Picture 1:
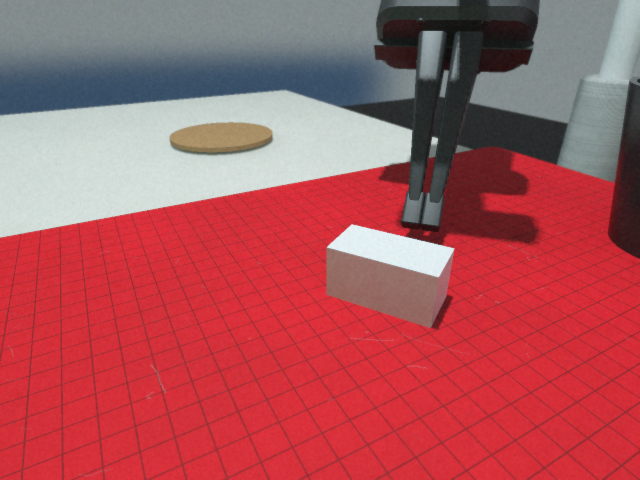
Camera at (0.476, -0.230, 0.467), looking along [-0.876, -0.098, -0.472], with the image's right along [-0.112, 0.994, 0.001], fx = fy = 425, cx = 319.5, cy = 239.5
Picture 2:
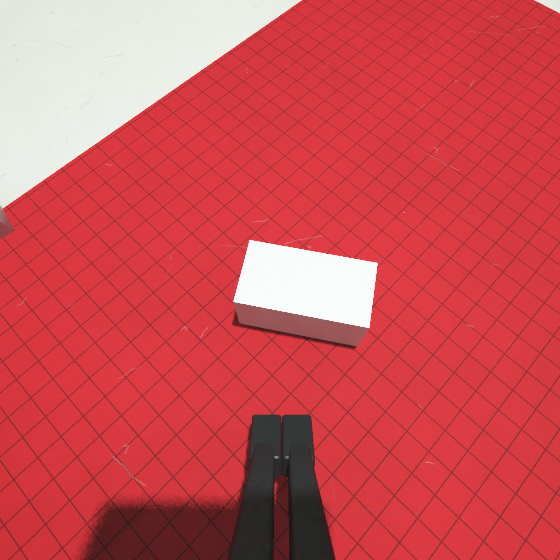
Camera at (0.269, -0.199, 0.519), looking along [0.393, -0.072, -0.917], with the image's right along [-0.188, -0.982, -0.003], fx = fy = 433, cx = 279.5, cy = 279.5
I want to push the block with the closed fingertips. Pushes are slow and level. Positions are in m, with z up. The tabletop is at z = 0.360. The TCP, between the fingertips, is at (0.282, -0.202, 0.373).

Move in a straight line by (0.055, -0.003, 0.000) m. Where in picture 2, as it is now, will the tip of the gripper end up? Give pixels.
(262, 269)

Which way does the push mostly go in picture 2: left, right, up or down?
up

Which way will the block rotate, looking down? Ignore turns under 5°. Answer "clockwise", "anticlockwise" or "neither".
clockwise

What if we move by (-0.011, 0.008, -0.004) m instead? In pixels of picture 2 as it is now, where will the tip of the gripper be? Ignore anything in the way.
(264, 464)

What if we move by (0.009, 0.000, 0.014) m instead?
(276, 388)

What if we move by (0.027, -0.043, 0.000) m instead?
(387, 321)
